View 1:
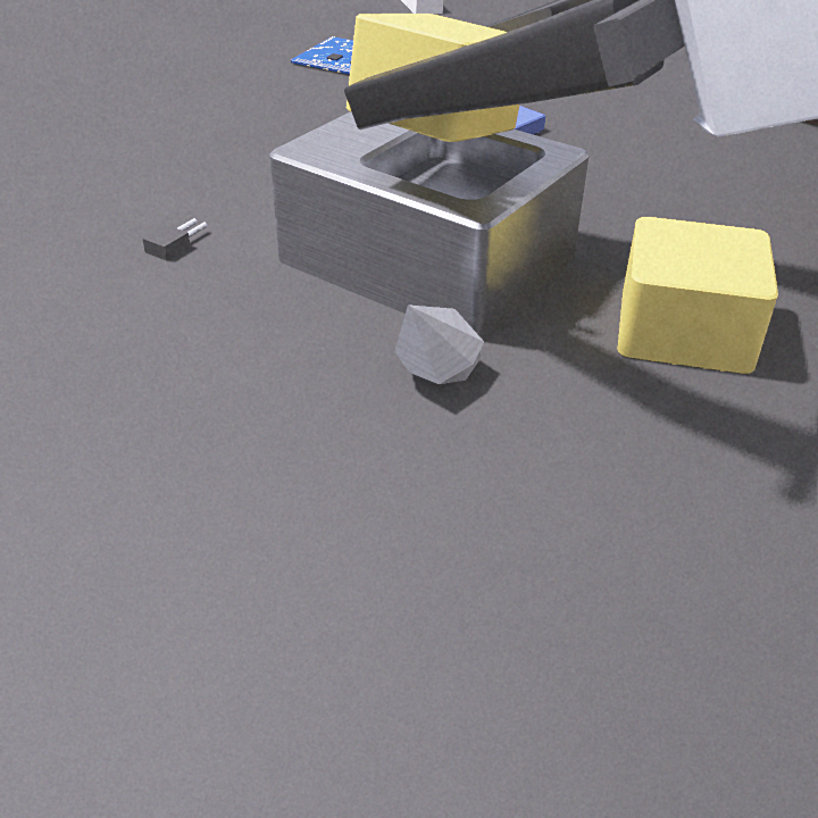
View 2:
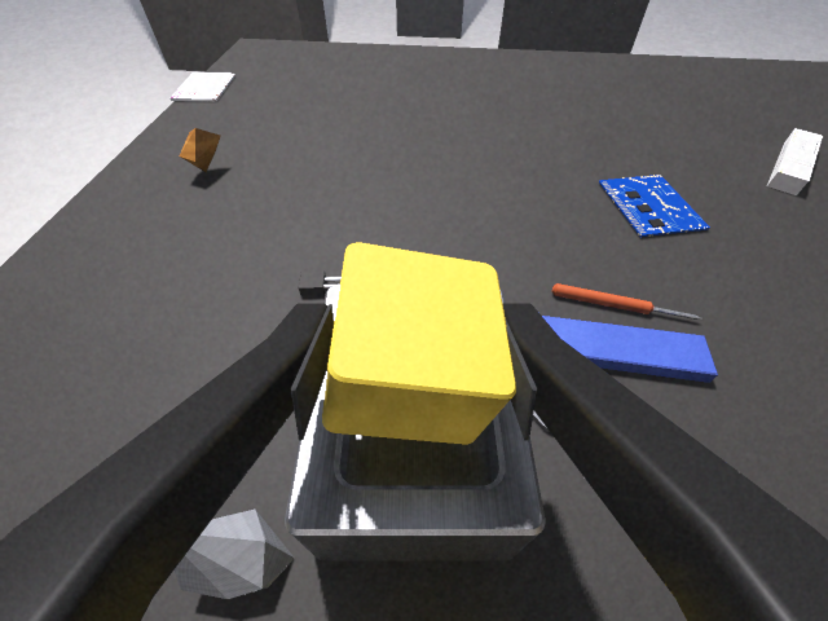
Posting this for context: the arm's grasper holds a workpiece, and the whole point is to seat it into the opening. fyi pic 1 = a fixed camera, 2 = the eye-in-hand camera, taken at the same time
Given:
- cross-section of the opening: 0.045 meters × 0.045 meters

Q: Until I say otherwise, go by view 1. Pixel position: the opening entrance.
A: (453, 156)

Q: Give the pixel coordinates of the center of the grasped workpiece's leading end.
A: (432, 119)

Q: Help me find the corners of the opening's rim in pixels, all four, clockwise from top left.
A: (357, 161), (435, 118), (546, 151), (474, 200)

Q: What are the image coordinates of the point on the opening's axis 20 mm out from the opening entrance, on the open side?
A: (456, 96)

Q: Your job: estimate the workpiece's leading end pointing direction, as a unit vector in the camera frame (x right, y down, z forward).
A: [-0.15, 0.86, 0.49]

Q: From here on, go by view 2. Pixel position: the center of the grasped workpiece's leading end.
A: (402, 370)

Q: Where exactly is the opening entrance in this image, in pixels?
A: (419, 407)

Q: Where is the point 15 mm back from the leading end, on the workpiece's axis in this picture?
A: (413, 341)

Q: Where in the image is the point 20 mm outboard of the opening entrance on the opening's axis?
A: (419, 373)

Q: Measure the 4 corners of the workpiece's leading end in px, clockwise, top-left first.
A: (340, 307), (463, 323), (474, 443), (323, 430)

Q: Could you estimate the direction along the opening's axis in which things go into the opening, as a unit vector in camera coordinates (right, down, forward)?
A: [0.00, 0.63, 0.77]

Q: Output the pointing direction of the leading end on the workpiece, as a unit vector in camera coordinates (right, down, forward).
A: [-0.22, 0.61, 0.76]

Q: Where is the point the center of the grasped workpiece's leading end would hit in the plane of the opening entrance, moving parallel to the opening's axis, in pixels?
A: (403, 390)

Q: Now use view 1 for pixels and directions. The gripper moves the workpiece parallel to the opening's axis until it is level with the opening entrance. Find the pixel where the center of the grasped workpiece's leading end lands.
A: (431, 156)

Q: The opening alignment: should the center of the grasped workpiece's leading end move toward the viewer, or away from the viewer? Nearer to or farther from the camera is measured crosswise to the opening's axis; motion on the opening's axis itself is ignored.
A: Away

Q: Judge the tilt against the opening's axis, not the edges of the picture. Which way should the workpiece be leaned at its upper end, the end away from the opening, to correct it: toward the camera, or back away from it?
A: Toward the camera

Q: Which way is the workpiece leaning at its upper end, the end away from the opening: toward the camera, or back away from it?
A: Back away from it

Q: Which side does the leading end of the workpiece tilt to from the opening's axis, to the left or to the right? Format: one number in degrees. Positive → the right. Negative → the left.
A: -7

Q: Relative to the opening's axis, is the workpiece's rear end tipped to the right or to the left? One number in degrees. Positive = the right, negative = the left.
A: 7

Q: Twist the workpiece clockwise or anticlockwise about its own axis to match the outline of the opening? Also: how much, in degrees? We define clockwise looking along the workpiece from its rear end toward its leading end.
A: 0°

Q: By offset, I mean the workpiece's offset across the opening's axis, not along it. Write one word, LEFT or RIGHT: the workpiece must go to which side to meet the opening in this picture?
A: RIGHT

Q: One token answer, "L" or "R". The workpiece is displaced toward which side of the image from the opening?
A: L
